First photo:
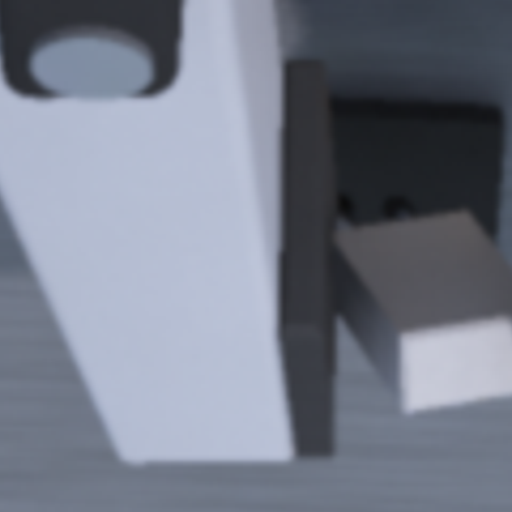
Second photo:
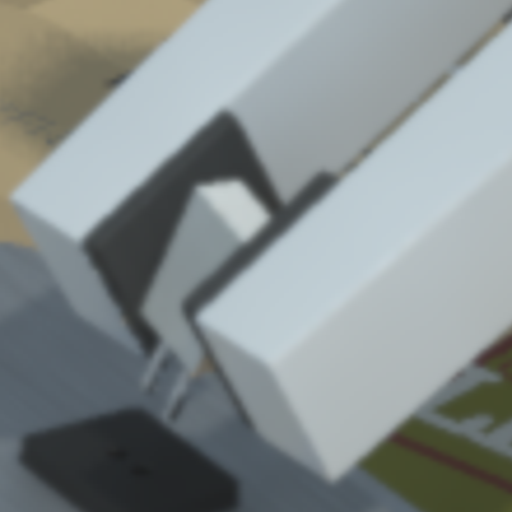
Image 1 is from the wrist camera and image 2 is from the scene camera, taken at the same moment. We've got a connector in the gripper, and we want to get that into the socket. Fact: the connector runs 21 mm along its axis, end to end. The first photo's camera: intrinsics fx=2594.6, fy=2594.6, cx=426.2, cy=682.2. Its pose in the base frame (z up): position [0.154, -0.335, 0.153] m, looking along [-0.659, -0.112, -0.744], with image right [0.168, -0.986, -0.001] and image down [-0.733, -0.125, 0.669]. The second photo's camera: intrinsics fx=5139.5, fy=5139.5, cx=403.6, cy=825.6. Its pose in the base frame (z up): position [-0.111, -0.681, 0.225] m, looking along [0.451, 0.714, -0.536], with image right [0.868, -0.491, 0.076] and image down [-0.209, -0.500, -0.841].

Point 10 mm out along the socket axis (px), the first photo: [364, 302]
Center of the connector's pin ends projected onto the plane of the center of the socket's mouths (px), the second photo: [156, 452]
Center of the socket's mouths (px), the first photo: [367, 209]
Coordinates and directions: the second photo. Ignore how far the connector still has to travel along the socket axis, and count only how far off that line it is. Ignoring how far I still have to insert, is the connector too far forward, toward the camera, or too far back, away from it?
It's too far back.
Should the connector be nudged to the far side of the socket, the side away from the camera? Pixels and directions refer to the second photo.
No
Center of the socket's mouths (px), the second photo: [129, 460]
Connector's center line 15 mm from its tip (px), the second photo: [221, 265]
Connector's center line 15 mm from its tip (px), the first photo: [444, 319]
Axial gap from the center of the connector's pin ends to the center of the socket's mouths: 5 mm
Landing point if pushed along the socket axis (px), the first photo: [366, 169]
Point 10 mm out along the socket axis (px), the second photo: [135, 354]
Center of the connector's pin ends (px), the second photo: [159, 401]
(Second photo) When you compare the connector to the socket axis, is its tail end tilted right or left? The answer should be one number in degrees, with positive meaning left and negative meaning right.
-17
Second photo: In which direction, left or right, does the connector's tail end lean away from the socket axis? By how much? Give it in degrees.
17 deg right
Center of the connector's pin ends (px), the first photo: [365, 212]
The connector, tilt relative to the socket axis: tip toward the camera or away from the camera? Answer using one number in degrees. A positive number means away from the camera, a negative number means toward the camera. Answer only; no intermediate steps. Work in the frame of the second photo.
9
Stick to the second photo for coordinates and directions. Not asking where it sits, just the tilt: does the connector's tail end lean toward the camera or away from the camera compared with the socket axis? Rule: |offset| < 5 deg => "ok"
Toward
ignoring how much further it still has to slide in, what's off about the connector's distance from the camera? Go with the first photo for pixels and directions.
it's too close
